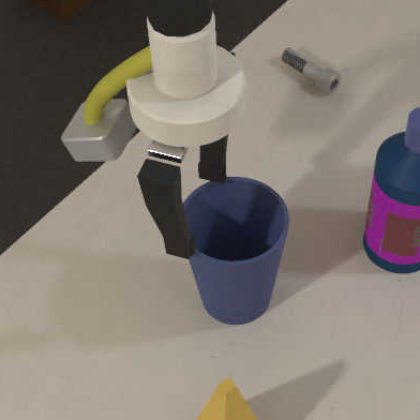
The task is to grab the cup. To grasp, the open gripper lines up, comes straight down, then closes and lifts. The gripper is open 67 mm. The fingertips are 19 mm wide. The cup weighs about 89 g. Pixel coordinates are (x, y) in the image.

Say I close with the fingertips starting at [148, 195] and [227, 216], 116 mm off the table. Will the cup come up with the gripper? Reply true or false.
false
